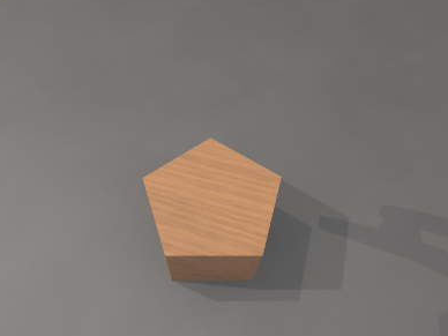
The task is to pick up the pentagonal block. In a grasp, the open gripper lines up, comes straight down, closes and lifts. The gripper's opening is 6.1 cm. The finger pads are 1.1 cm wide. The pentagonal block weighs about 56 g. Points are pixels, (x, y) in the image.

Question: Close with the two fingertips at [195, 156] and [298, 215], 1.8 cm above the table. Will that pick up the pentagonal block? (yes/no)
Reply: yes
